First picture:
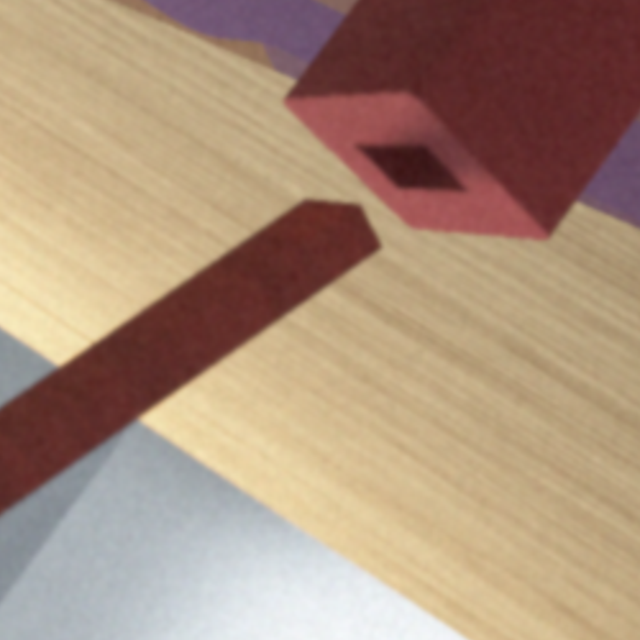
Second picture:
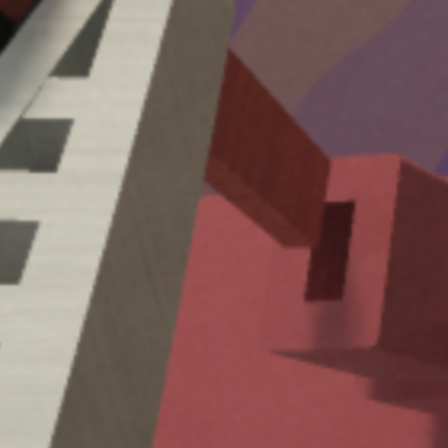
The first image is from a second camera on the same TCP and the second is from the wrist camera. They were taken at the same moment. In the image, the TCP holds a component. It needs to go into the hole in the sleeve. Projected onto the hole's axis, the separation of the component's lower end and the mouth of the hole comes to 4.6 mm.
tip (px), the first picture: (343, 222)
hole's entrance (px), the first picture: (410, 167)
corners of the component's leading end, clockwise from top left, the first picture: (305, 198), (360, 203), (383, 247), (327, 239)
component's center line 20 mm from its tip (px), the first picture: (94, 394)
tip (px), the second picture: (308, 203)
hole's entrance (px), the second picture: (329, 250)
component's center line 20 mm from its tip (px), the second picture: (242, 140)
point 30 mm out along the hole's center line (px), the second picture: (117, 171)
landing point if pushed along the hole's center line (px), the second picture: (335, 215)
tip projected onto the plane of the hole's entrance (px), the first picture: (384, 166)

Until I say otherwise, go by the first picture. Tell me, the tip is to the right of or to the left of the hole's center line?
left

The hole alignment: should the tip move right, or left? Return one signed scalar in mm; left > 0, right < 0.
-1.4

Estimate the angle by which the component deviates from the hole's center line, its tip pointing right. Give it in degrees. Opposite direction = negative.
18

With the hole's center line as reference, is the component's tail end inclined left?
yes

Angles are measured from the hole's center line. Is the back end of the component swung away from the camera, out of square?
No

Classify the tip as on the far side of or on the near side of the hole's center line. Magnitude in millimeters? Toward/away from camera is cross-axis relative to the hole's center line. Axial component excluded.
far side, 3.1 mm

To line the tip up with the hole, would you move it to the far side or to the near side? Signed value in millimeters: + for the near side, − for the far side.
3.1

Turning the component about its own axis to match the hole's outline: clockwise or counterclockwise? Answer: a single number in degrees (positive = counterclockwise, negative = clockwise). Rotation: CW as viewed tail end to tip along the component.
0

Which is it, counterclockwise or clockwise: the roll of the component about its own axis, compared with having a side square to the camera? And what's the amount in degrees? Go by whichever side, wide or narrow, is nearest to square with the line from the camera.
clockwise, 16 deg

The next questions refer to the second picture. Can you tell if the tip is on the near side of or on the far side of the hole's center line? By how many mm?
far side, 1.1 mm

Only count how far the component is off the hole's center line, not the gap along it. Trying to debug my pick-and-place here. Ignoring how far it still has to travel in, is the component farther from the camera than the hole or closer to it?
Farther
